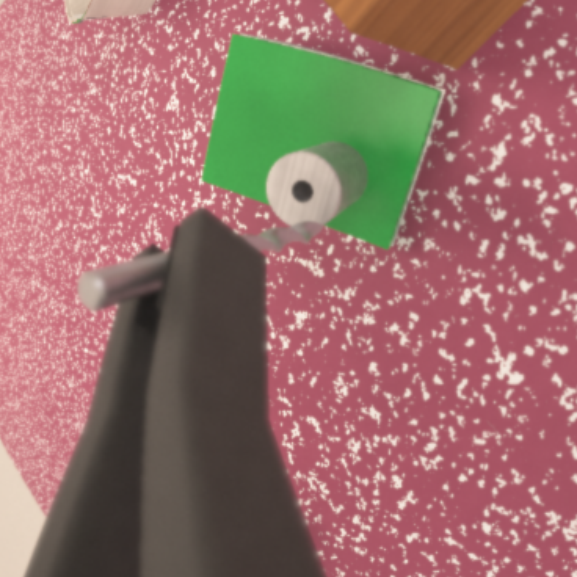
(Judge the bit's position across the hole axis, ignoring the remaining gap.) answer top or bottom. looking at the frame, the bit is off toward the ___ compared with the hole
bottom
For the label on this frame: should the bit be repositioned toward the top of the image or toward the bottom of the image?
Top
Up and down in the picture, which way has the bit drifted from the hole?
Down
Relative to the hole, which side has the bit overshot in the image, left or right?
Right
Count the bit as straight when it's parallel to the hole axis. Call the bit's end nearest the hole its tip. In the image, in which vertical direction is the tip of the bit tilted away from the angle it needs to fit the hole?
Down
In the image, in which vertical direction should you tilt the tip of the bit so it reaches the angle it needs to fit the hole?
Up
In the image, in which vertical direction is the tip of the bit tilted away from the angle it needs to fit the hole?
Down
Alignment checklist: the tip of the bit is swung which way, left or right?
right
